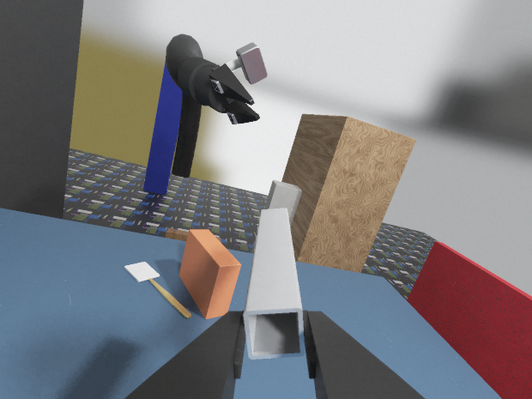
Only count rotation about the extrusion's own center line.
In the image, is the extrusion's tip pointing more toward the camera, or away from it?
away
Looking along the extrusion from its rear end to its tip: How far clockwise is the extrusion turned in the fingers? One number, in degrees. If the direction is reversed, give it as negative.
-4.2
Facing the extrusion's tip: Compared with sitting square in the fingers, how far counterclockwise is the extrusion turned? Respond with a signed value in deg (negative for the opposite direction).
-4.2
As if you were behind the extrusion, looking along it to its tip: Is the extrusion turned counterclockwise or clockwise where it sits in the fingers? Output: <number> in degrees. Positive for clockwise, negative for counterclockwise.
-4.2
